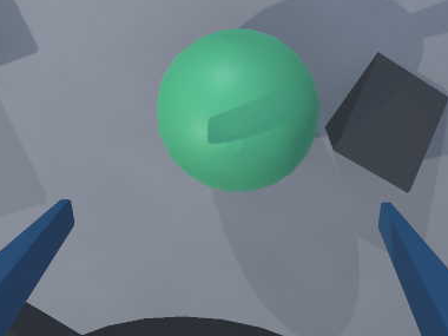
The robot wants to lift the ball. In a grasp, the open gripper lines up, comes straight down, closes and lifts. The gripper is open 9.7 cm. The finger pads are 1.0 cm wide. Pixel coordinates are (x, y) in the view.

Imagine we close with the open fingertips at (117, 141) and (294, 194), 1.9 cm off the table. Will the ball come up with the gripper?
No
